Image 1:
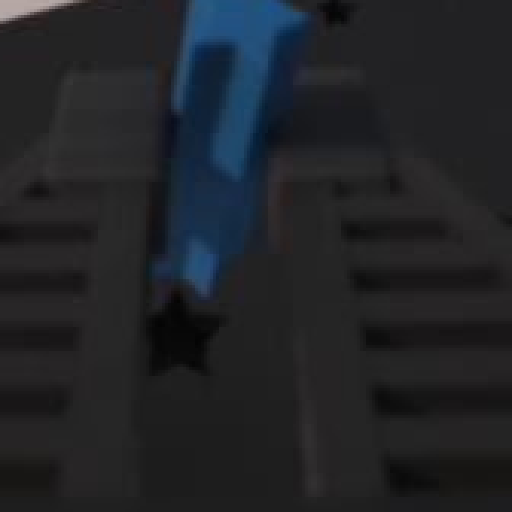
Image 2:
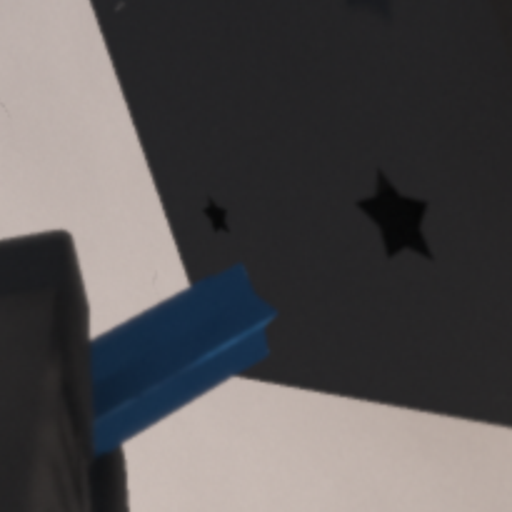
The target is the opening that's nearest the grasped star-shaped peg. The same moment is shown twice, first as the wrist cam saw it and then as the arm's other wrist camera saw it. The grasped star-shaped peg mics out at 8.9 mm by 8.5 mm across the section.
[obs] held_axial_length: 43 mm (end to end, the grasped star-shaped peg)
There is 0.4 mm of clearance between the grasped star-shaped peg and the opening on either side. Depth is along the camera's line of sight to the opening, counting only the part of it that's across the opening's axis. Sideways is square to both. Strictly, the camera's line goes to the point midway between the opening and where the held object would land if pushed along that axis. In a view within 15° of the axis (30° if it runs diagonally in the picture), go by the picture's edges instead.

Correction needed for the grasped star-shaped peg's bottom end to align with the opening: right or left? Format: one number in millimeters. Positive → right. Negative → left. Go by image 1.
0.0
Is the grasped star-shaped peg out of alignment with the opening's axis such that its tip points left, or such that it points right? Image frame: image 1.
left
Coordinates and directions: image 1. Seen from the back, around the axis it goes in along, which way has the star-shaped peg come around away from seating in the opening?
Clockwise
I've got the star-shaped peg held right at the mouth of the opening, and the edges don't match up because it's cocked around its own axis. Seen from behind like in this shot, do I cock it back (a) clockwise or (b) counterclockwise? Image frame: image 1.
b
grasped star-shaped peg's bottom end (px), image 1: (190, 250)
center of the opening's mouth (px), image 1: (178, 335)
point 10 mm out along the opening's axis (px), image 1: (184, 296)
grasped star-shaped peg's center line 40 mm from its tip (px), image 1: (242, 32)
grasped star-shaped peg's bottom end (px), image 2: (245, 306)
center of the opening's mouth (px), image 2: (396, 218)
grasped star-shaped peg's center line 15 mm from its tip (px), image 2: (119, 378)
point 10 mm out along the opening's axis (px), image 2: (326, 259)
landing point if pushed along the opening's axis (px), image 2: (396, 218)
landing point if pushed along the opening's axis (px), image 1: (178, 335)
